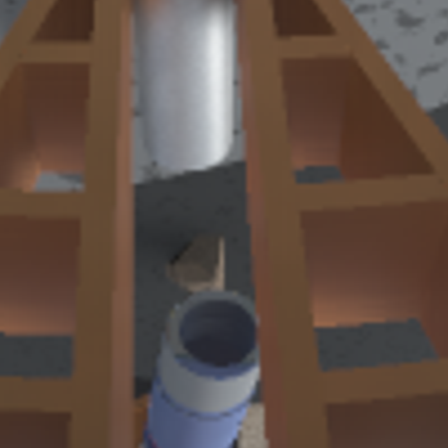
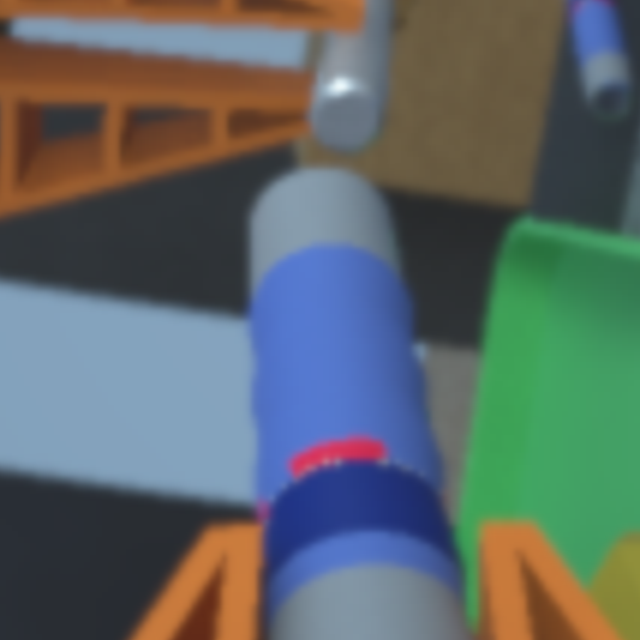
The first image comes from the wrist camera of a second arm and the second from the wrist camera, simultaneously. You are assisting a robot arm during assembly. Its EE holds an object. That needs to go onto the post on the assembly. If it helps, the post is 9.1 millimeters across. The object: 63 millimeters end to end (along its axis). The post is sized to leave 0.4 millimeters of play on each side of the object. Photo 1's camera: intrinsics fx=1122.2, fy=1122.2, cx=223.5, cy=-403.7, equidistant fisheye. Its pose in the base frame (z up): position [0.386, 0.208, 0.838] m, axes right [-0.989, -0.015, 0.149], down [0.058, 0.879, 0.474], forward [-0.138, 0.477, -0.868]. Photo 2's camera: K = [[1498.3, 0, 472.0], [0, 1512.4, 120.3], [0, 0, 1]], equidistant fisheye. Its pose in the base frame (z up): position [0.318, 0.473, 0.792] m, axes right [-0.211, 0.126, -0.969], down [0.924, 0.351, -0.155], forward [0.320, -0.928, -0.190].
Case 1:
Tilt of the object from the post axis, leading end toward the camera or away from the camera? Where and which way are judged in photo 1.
Toward
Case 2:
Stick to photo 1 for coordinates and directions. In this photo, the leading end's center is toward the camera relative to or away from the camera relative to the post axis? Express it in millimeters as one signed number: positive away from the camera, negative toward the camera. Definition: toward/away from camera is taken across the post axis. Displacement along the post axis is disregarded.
-0.8
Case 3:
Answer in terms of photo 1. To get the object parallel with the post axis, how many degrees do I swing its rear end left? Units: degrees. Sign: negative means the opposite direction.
-6
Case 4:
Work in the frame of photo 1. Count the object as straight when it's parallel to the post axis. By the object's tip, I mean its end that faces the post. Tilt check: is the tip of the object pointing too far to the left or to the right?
right
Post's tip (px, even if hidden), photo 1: (187, 142)
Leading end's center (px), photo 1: (218, 332)
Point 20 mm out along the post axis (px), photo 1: (191, 248)
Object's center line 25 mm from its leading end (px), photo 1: (200, 394)
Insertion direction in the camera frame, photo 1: [0.00, -0.92, -0.39]
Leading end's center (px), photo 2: (320, 229)
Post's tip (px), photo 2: (347, 120)
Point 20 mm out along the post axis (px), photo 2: (338, 183)
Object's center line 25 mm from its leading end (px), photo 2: (338, 387)
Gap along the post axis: 39.1 mm
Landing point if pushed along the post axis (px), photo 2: (342, 95)
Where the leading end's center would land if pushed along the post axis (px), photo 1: (217, 148)
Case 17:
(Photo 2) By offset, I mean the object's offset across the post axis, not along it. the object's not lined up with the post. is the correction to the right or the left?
to the right
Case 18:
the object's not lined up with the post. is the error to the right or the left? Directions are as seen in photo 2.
to the left
